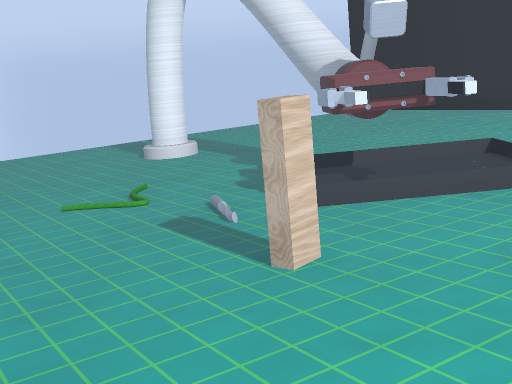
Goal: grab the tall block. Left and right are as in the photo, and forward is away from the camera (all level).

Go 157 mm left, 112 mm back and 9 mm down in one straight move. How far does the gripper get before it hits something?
About 175 mm
